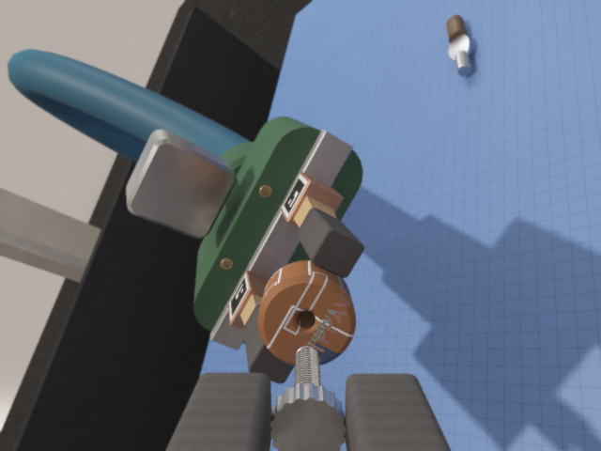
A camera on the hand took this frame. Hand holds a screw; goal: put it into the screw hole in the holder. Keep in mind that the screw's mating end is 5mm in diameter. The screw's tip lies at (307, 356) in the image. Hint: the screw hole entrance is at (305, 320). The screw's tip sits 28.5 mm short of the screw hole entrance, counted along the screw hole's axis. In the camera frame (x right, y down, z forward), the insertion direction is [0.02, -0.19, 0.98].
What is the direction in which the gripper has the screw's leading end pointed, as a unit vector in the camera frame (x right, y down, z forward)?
[0.02, -0.21, 0.98]
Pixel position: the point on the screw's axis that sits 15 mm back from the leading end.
(307, 398)
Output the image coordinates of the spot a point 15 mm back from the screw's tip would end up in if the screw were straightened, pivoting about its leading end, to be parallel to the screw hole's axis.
(307, 397)
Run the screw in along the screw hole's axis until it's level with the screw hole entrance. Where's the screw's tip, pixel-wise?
(307, 306)
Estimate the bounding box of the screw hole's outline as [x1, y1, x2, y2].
[296, 311, 315, 329]
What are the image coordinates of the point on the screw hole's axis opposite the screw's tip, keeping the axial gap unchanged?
(305, 375)
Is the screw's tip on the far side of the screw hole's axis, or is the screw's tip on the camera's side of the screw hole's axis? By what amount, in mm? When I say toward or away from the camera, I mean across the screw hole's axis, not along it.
camera's side, 4 mm
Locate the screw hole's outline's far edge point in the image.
(305, 330)
